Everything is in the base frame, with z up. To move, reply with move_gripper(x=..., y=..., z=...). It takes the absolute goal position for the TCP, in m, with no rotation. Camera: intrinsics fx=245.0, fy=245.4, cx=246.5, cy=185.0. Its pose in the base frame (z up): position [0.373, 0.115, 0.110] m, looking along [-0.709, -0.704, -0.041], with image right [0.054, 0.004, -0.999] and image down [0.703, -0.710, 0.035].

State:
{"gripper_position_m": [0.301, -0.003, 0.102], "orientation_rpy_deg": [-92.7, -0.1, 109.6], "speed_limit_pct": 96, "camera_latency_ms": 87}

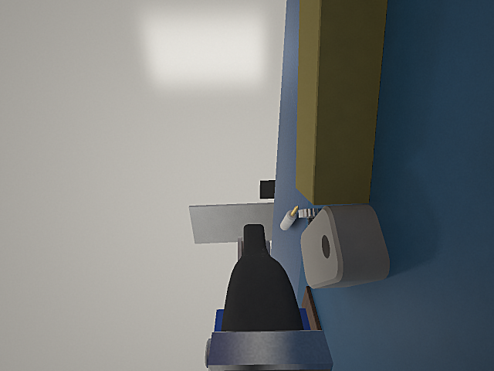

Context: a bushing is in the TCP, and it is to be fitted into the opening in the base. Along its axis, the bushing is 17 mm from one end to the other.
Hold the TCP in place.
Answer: move_gripper(x=0.301, y=-0.003, z=0.102)
